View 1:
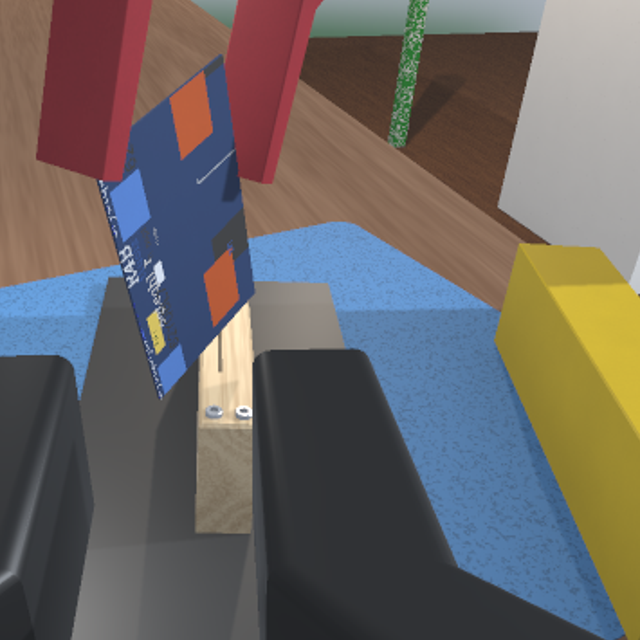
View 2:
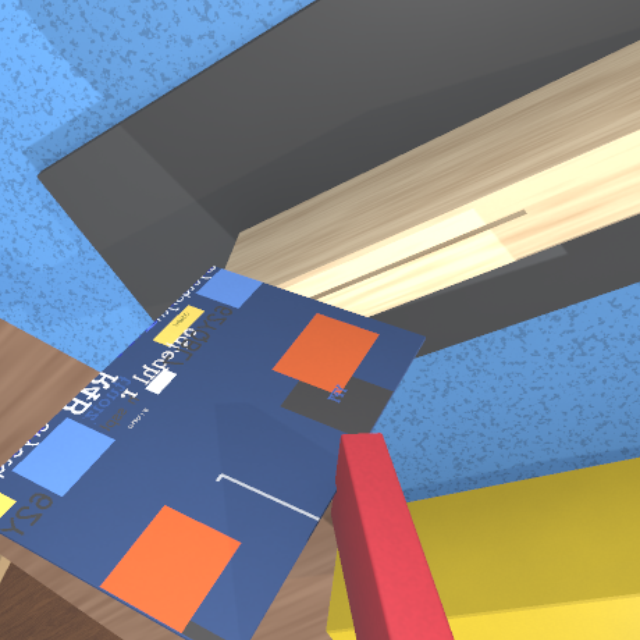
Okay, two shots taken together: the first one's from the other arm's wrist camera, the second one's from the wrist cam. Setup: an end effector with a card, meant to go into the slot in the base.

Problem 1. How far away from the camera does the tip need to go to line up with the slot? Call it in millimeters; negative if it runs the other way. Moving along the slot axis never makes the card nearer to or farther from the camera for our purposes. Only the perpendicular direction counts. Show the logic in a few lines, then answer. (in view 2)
View 2: tip at (313, 300), slot at (409, 259)
View 1: tip at (209, 343), slot at (219, 329)
Let g be the gap along the axis, d the offset away from view 2's camera, and s the offset to the right in view 2
s ≈ -20.1 mm
In view 2 it looks 11.2 mm out along the axis: 0.54 g + 0.84 d + 0.08 s = 11.2
In view 1 it looks -4.7 mm out along the axis: 0.86 g - 0.29 d + 0.42 s = -4.7
Solving: g = 7.8 mm, d = 10.2 mm
So: -10.2
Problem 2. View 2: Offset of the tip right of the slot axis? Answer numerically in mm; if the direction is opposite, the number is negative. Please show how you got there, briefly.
Tip at (313, 300), slot at (409, 259)
Gap along the axis ≈ 7.8 mm
Pushed straight in, it lands at (317, 281)
Its miss has a component of 86.6 px left
Scale that way ≈ 4.32 px/mm
Offset = 86.6 / 4.32 = 20.0 mm
So: -20.0
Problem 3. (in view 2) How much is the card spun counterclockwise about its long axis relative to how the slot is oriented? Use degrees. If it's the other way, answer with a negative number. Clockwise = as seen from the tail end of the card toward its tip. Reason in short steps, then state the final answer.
Across its tip, its midline runs from (218, 268) to (419, 335)
Matched to the slot, that would run from (234, 322) to (408, 273)
So it's rolled about 36° clockwise
So: -36
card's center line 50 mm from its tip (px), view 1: (184, 218)
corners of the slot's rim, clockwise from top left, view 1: (217, 294), (220, 294), (222, 370), (218, 370)
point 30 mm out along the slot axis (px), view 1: (223, 251)
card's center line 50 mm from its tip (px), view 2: (202, 435)
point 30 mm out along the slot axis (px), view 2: (402, 340)
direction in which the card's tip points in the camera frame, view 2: [0.51, -0.48, 0.71]
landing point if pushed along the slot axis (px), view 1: (208, 363)
